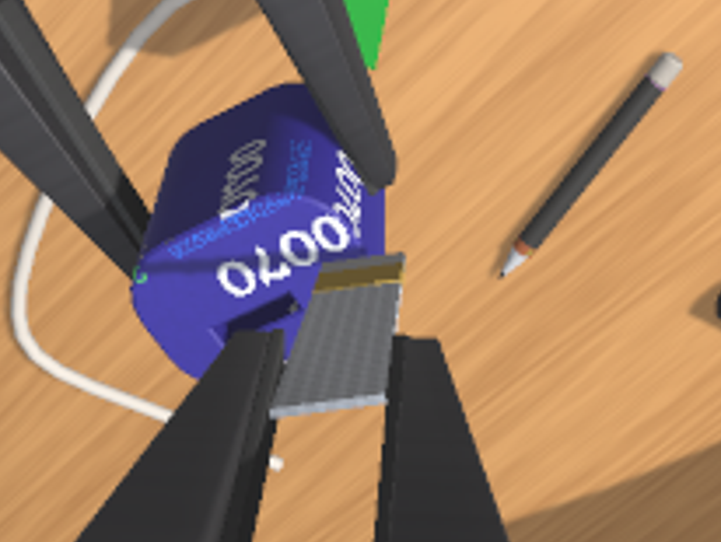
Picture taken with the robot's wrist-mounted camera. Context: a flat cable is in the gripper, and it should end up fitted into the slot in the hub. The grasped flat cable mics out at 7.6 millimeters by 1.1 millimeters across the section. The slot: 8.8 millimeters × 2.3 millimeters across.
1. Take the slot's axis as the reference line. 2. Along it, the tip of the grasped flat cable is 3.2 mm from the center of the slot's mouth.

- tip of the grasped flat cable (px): [364, 263]
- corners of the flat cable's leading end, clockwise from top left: [322, 262], [404, 251], [406, 263], [324, 274]
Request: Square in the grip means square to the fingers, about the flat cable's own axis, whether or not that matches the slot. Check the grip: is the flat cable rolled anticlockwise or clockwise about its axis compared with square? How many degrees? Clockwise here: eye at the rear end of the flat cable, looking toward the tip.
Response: anticlockwise, 10 deg
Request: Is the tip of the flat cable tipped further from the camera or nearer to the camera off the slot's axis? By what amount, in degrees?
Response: further, 19 deg
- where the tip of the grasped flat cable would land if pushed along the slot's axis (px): [365, 244]
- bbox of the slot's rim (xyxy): [211, 293, 300, 346]
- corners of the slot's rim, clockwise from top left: [211, 330], [288, 293], [300, 310], [223, 346]
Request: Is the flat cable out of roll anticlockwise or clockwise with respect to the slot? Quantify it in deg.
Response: clockwise, 20 deg
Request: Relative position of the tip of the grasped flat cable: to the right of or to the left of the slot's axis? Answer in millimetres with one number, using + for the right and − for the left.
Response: 9.6
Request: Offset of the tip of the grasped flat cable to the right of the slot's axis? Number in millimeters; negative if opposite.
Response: 9.6
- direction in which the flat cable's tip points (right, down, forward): [0.01, -0.17, 0.99]
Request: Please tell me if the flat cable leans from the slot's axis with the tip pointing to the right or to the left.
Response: right
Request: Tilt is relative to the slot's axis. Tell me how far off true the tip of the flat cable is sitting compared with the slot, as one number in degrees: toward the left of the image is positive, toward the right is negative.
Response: -4°
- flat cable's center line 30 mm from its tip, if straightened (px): [355, 485]
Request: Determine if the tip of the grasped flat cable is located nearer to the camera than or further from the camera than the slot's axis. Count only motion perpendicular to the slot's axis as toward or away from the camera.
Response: nearer
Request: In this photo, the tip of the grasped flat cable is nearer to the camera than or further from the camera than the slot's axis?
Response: nearer
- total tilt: 19 deg
